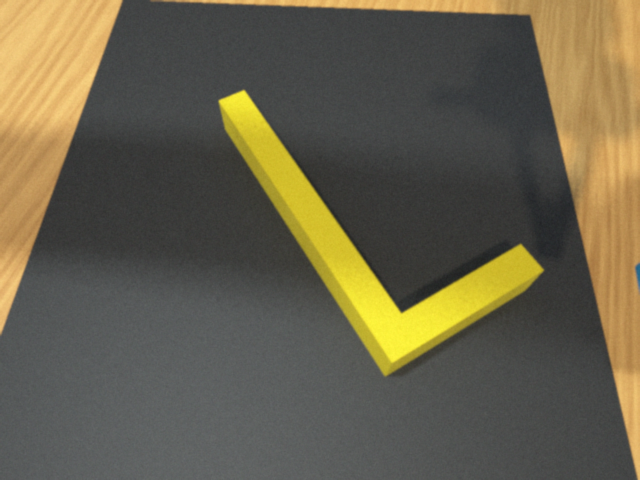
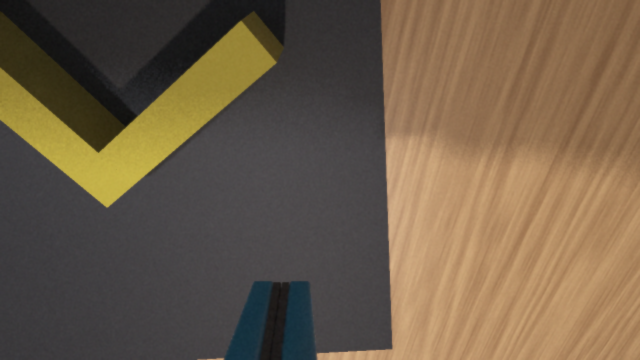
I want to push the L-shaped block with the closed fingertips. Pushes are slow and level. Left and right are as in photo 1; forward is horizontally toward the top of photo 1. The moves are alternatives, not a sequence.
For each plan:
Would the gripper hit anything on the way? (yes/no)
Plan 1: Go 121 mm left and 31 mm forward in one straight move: no
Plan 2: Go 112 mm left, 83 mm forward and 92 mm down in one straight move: yes
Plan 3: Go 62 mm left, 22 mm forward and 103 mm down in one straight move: yes
